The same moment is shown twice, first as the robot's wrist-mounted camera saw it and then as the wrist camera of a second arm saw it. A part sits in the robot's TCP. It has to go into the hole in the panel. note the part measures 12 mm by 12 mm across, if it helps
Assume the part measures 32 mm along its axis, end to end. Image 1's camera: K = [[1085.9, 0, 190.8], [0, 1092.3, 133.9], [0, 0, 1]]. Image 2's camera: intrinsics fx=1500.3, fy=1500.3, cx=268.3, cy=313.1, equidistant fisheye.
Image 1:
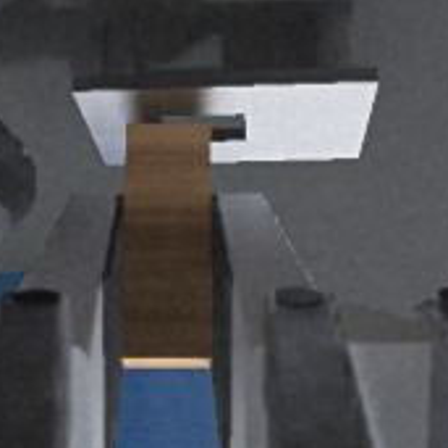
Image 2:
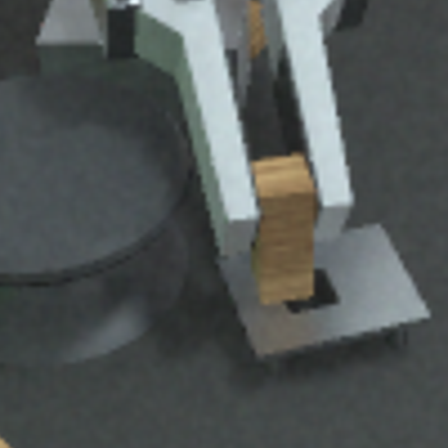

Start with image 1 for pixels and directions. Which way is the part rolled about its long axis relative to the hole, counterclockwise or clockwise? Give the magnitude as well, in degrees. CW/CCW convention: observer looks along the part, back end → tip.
5 degrees clockwise
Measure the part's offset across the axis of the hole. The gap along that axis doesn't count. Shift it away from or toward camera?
Away
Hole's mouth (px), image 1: (204,129)
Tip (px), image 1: (168,136)
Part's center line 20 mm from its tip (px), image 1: (167,272)
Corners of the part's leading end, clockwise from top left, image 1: (125,123), (210,123), (207,148), (128,147)
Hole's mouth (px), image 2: (307,290)
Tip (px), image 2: (282,281)
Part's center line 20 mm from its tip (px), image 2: (281,218)
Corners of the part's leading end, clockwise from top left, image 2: (251,268), (301,260), (313,295), (262,304)
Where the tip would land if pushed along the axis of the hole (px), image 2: (282,287)
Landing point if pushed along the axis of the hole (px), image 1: (168,124)
